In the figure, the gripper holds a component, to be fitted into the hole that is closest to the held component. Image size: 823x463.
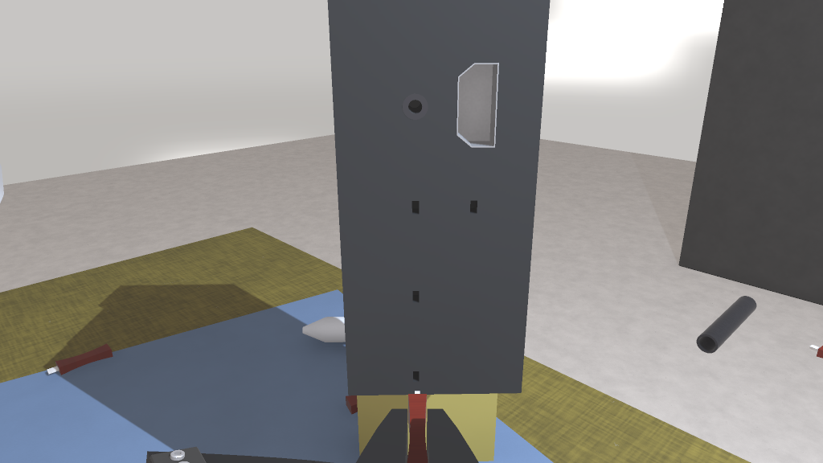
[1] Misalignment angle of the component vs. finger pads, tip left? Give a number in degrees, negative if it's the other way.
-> 0

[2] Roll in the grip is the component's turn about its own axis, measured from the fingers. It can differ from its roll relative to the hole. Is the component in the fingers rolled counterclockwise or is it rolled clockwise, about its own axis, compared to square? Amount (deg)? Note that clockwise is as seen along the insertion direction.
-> 1° clockwise

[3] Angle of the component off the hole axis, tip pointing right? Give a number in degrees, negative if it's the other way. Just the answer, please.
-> 1

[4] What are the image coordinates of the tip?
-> [417, 395]

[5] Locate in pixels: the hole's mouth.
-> [416, 376]

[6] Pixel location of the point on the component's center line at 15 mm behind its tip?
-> [417, 425]

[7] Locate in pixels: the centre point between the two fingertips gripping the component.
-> [417, 431]

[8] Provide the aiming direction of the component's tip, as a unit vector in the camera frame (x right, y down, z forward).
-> [0.01, -0.33, 0.94]

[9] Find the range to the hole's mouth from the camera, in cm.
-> 20.0 cm

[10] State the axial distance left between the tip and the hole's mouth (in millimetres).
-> 11

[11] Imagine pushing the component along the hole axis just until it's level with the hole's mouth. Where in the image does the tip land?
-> [416, 376]

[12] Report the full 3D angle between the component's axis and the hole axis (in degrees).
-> 1
